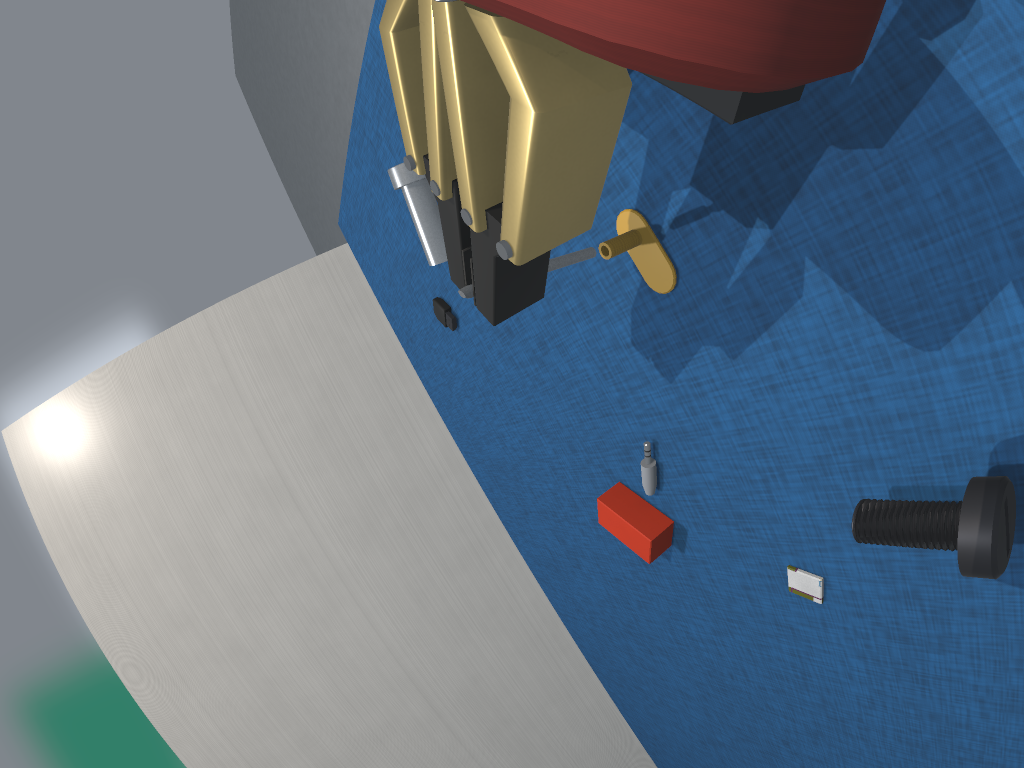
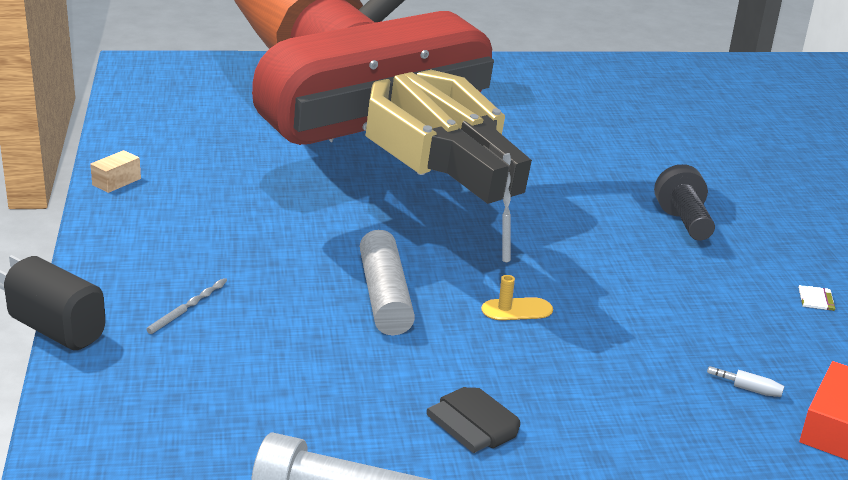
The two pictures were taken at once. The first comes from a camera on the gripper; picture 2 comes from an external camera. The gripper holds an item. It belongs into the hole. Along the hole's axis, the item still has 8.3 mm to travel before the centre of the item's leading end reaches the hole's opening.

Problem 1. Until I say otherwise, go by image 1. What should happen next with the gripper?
Tilt the item's rear end 5° down in the image and 7° away from the camera, pivoting on its leading end. Shift the item 1.5 mm down in the image and 3.5 mm away from the camera. Then guide it straight in.
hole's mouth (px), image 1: x=605, y=251
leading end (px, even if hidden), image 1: x=593, y=252
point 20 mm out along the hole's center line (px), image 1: x=566, y=268
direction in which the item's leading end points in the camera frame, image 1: [0.78, -0.37, 0.51]
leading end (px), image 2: x=506, y=260
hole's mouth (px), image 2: x=508, y=278
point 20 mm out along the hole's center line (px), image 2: x=511, y=245
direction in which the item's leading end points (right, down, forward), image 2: [0.03, 0.92, 0.40]
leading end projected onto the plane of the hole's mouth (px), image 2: x=504, y=274
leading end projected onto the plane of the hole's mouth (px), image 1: x=608, y=245

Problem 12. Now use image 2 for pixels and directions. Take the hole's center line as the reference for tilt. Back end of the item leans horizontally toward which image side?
Left
